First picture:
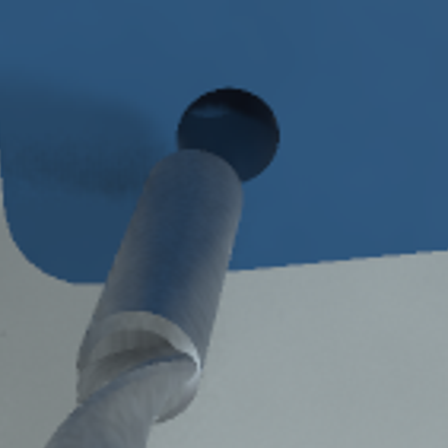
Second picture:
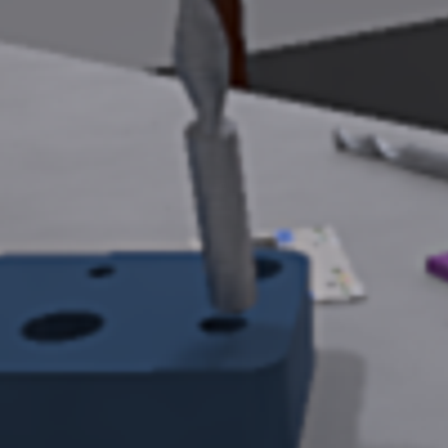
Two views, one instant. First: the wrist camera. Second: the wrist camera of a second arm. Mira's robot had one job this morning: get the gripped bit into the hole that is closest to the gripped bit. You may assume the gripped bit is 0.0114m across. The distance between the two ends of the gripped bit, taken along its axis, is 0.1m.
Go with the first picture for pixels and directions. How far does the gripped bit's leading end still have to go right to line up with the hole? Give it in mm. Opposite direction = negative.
5.3

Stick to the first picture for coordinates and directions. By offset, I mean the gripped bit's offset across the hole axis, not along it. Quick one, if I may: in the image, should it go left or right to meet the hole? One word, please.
right

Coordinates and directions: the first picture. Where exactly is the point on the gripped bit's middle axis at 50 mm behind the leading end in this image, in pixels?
(128, 401)

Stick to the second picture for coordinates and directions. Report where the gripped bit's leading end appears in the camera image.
(234, 303)

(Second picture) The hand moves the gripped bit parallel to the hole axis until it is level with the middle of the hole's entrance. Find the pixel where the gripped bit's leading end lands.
(236, 331)

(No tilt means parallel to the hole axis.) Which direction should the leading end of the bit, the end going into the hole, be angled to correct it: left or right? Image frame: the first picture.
left

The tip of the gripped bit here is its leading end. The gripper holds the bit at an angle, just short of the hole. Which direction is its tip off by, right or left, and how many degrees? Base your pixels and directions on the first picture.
Right, 11 degrees

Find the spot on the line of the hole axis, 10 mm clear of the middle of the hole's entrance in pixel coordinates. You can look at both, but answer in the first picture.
(236, 167)

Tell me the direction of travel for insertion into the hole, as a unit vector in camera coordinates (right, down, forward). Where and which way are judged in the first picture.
[-0.08, -0.26, 0.96]

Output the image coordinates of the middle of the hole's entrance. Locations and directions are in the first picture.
(227, 137)

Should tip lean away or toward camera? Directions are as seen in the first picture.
toward

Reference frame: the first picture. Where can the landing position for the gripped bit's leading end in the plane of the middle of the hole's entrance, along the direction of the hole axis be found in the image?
(190, 170)

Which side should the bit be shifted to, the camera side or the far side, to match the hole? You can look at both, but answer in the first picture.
The camera side, 3.1 mm.

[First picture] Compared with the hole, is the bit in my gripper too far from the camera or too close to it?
It's too far from the camera.

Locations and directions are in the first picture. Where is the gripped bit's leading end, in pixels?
(194, 192)

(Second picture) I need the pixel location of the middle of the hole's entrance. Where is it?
(223, 324)

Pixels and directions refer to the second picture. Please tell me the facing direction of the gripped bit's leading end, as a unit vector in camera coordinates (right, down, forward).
[0.10, 0.81, 0.58]

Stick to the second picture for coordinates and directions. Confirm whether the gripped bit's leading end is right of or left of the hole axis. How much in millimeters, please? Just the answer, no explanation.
Right, 2.9 mm

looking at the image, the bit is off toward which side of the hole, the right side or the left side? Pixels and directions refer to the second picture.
the right side
